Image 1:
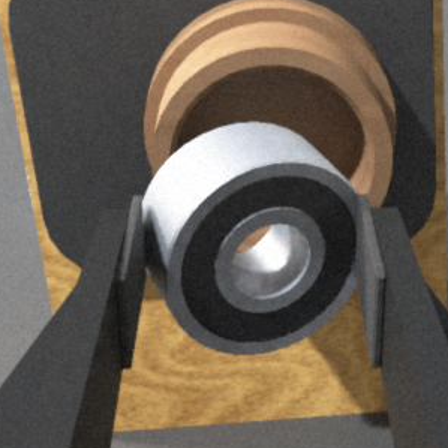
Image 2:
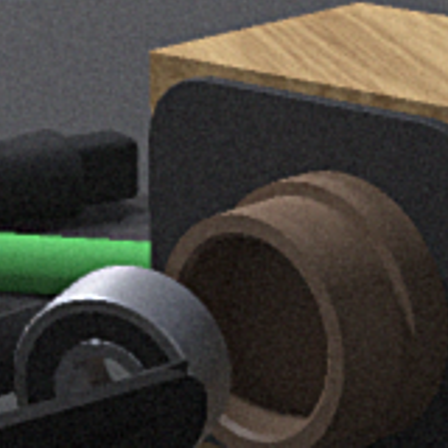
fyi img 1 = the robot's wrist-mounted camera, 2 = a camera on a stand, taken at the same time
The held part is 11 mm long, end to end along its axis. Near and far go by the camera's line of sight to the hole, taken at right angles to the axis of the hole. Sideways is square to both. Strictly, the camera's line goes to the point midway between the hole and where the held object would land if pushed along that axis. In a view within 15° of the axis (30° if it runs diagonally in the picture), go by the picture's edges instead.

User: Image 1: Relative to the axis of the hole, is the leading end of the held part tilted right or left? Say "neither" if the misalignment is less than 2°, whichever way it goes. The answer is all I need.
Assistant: Left
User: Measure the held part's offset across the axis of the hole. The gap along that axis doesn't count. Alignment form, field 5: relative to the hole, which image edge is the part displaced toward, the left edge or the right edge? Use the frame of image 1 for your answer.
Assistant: Left edge
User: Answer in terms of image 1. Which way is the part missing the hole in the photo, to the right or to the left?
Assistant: It's missing it to the left.
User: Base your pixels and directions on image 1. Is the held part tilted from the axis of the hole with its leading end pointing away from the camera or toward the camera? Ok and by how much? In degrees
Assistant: Toward, 4°
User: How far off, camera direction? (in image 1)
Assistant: 0.7 mm too far from the camera.
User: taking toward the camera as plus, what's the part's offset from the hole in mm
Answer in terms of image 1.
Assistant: -0.7 mm
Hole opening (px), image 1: [272, 163]
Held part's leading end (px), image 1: [237, 219]
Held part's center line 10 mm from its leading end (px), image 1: [267, 257]
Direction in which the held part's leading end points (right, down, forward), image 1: [-0.36, -0.43, 0.82]
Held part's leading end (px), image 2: [138, 360]
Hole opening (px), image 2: [248, 336]
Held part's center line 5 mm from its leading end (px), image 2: [123, 375]
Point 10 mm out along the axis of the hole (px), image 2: [196, 354]
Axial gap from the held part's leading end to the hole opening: 16.0 mm
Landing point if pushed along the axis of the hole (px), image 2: [222, 332]
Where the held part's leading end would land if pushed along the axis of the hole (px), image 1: [238, 168]
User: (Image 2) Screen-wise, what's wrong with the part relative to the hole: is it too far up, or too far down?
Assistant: It's too far up on the screen.
